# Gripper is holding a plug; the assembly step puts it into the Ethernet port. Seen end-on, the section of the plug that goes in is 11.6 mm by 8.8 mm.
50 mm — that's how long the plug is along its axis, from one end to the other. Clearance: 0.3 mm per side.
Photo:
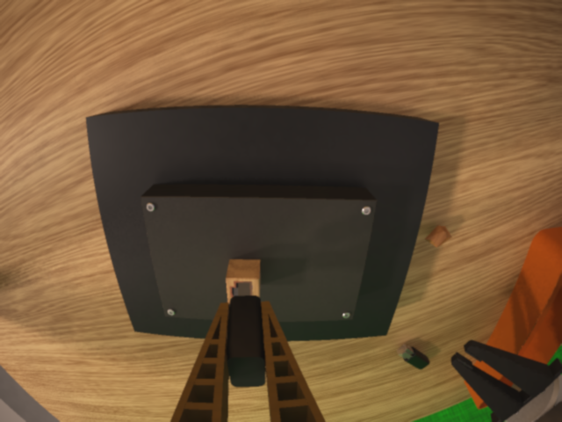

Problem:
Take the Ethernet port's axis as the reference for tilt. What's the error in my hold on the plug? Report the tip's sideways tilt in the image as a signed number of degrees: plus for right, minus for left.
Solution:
-3°
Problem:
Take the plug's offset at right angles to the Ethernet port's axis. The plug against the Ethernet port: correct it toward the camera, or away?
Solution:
away
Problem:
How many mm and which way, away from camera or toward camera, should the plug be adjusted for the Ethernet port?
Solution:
6.5 mm away from the camera.
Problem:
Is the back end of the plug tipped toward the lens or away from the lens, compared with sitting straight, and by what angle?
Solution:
Toward the lens, 4°
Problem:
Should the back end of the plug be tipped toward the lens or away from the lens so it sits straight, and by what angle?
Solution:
Away from the lens, 4°
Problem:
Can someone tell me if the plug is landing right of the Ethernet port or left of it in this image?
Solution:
It's landing right of it.
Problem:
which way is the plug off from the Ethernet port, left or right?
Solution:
right
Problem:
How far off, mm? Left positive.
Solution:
-1.4 mm
